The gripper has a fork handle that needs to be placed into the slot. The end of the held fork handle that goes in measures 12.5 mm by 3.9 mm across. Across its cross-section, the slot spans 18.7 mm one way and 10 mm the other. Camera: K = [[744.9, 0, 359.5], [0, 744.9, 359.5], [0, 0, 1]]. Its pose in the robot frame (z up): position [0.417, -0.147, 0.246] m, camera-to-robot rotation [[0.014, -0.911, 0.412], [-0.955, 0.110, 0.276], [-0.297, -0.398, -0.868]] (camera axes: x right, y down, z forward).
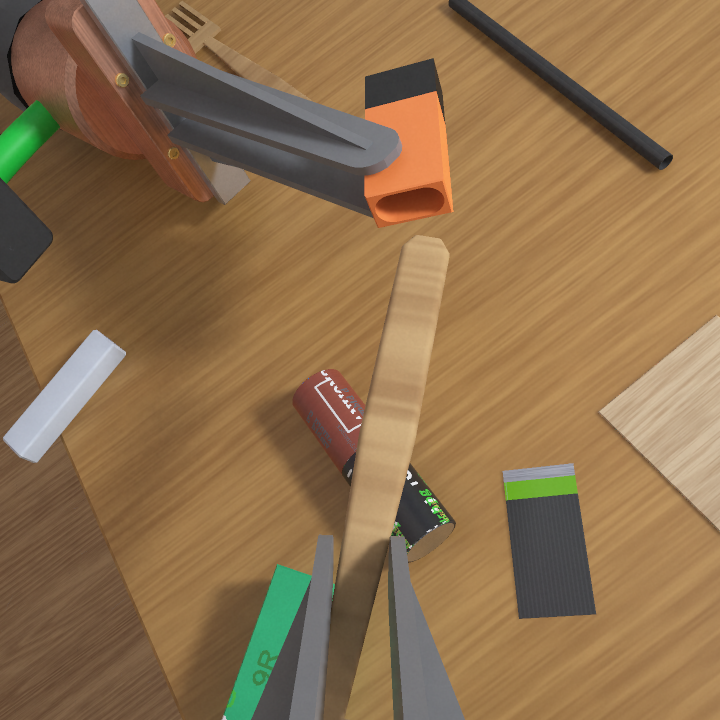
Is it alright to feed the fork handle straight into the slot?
Not yet. Swing the fork handle's rear end 11.8° right and 2.6° to the near side, pivoting on its leading end. Roll it 17.8° counterclockwise, as seen from its rear end. Shift the fork handle 4 mm left. Then push it straight in.
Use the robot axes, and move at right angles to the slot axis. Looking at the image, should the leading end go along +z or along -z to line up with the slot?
+z
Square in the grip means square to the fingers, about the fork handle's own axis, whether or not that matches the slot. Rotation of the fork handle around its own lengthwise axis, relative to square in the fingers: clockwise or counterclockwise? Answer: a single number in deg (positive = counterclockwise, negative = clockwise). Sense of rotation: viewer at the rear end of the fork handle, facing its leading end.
0.3
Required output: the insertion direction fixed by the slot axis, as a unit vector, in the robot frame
[0.99, 0.06, -0.16]
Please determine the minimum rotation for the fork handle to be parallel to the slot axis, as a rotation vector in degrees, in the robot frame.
[2, 0, 12]
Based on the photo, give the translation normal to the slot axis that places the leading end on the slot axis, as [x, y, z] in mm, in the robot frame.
[0.2, 3.9, 2.9]
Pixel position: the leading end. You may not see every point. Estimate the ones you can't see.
(428, 239)
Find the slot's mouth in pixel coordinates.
(409, 205)
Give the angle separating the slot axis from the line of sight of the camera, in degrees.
44.3°
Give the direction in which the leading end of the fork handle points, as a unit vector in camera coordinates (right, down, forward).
[0.20, -0.85, 0.49]
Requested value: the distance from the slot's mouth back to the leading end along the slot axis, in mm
11 mm
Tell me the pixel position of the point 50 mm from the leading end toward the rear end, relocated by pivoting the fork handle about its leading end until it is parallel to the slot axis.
(438, 405)
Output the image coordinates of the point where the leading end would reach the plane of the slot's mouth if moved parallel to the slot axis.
(426, 209)
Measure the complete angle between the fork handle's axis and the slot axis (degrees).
12.1°
